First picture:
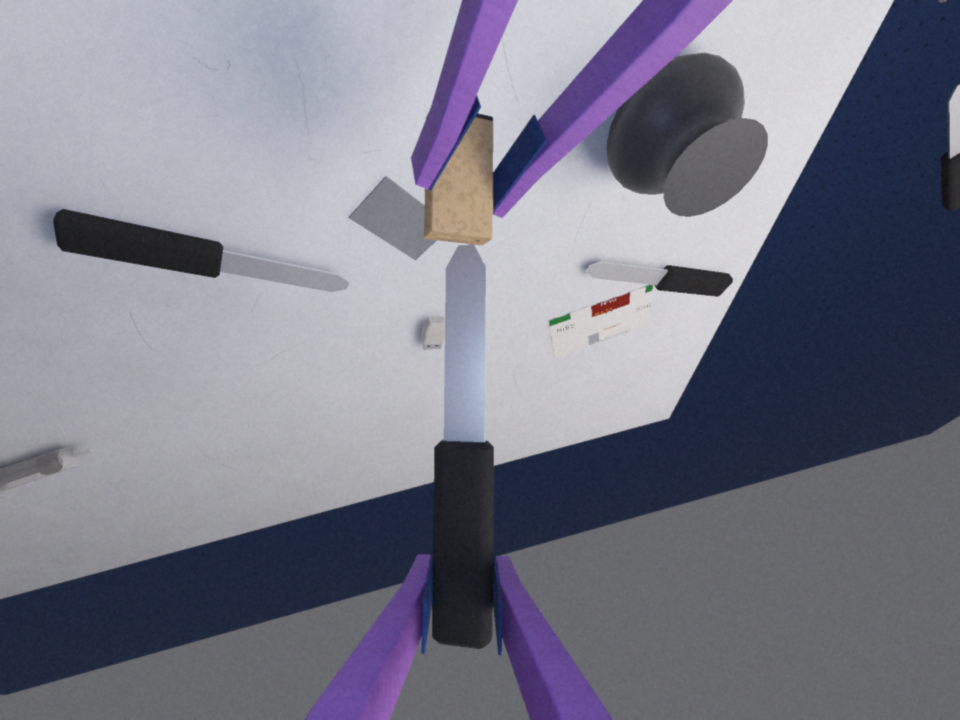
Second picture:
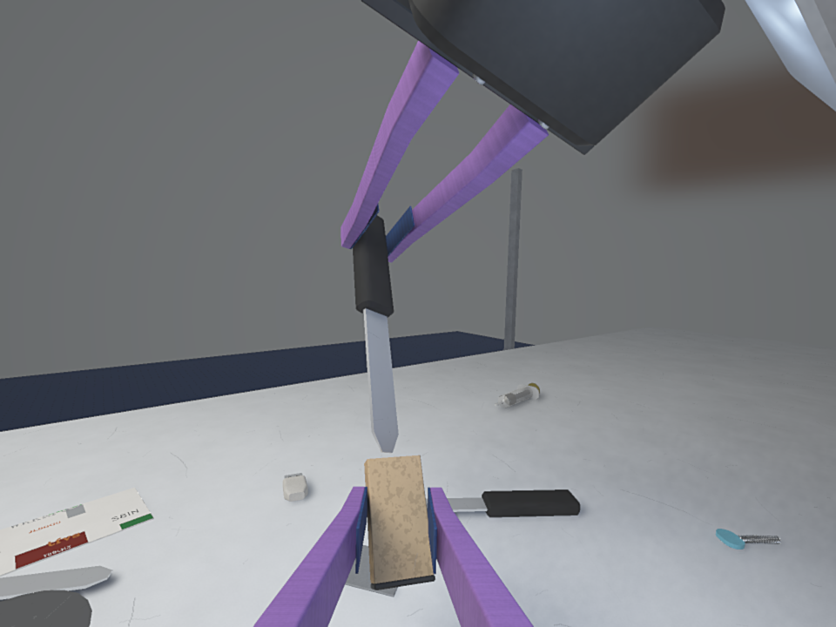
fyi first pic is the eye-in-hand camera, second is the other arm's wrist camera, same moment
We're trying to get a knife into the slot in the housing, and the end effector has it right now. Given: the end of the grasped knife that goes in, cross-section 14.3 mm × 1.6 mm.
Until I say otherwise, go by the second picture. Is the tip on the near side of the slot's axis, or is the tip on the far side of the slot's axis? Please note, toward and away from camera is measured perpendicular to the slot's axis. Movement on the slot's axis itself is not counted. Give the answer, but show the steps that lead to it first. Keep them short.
The second picture: tip at (387, 452), slot at (392, 459)
The first picture: tip at (466, 245), slot at (458, 238)
Let g be the gap along the axis, d the offset away from the second picture's camera, and s the offset to the right in the second picture
s ≈ -1.9 mm
In the second picture it looks 2.9 mm out along the axis: 0.98 g - 0.19 d = 2.9
In the first picture it looks 2.9 mm across the axis (right is positive): -0.51 d - 0.86 s = 2.9
Solving: g = 2.5 mm, d = -2.5 mm
=> near side
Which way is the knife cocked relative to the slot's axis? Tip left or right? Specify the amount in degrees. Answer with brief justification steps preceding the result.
Tip at (387, 452)
50 mm back along its center line: (378, 345)
If it were straight, that would be at (378, 345)
The difference has a component of 0.0 px left
At about 2.07 px/mm, that's 0.0 / 2.07 = 0.0 mm
Its rear end leans asin(0.0 / 50) = 0° that way
=> 0 degrees
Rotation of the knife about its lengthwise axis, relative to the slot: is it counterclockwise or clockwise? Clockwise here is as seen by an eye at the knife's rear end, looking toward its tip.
counterclockwise
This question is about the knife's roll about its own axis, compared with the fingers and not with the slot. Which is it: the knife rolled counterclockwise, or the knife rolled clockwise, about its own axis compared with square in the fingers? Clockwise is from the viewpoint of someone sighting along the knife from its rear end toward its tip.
counterclockwise
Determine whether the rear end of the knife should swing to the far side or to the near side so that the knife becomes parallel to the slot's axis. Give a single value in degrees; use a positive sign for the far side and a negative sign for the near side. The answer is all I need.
0
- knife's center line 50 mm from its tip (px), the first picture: (464, 387)
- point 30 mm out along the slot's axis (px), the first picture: (457, 323)
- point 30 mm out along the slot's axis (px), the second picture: (386, 391)
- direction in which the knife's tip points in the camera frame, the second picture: [0.11, 0.85, -0.51]
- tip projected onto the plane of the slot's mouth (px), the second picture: (387, 458)
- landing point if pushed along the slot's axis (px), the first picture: (466, 237)
